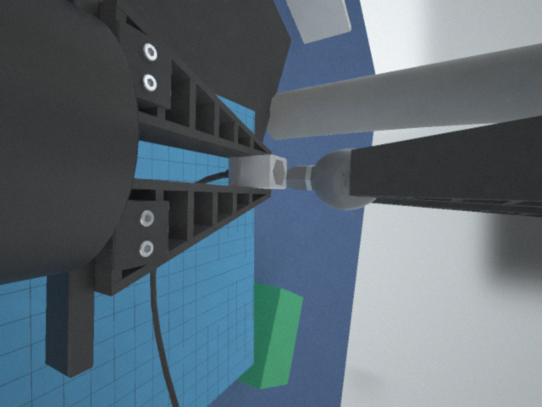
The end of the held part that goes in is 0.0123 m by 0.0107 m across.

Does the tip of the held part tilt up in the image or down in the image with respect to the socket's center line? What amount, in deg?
Up, 1.6°
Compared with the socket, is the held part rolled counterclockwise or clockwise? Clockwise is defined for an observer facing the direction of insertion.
Counterclockwise
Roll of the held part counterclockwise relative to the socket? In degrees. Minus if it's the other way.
11.8
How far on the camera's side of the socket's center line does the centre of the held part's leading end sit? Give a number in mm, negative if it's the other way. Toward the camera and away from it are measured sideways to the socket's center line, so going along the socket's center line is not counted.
-4.0
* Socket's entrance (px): (279, 172)
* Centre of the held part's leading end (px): (289, 177)
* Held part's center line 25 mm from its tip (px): (342, 178)
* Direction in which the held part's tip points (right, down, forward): [-0.91, -0.04, 0.41]
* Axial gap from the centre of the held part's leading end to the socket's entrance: 3.1 mm
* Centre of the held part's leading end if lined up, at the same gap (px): (285, 172)
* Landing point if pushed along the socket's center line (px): (283, 177)
